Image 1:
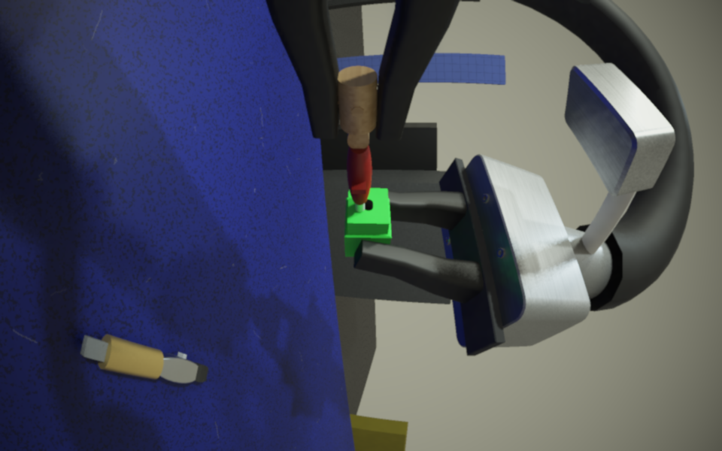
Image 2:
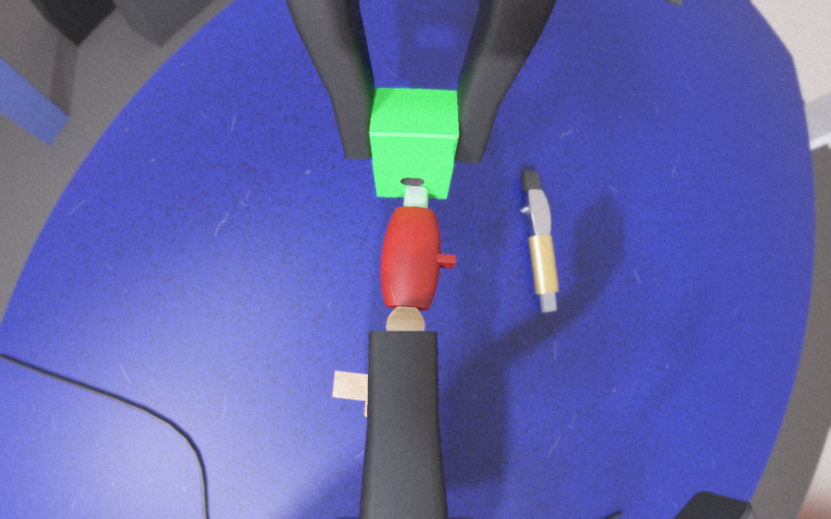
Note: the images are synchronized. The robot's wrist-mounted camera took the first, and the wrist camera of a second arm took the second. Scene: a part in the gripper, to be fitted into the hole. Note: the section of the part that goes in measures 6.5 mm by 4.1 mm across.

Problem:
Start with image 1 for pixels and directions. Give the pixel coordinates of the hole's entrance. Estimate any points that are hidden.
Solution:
(368, 204)

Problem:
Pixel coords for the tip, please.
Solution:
(360, 206)

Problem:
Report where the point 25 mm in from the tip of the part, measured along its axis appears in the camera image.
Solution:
(359, 162)

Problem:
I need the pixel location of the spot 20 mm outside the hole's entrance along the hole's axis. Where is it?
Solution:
(370, 172)

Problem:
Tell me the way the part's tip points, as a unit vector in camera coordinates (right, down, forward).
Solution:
[0.01, 0.63, 0.78]

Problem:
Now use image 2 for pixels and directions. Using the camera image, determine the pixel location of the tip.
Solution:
(416, 189)

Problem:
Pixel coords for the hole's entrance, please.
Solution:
(412, 181)

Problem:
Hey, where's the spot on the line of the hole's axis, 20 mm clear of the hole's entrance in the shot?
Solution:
(409, 251)

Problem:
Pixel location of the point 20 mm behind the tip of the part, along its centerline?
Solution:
(411, 257)

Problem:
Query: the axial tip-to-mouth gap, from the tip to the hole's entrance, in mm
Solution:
0.3

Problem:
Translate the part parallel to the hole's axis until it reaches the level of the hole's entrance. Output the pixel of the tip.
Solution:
(416, 188)

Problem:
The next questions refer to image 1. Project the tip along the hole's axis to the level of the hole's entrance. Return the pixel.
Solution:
(360, 207)

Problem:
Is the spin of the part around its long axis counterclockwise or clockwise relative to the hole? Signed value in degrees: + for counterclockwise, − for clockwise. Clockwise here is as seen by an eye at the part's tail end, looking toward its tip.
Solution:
0

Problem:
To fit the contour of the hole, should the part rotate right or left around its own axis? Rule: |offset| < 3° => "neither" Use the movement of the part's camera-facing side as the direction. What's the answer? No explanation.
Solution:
neither

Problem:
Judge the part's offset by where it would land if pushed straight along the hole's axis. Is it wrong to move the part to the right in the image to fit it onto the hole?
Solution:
No

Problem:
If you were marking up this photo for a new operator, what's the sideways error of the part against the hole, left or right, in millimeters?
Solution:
Left, 3.6 mm

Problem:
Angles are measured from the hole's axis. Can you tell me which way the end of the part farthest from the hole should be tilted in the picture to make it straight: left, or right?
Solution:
Right

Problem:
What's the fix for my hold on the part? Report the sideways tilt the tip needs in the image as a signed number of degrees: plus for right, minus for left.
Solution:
-2°

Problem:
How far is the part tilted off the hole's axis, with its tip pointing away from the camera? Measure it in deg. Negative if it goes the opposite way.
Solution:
-3

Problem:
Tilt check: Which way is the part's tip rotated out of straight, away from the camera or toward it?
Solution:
The tip is rotated 3° toward the camera.

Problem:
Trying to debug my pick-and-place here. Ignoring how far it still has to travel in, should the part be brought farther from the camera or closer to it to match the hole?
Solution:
Farther

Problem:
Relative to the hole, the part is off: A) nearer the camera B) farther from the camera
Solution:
A

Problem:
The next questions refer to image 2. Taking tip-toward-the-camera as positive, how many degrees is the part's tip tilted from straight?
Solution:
2 degrees
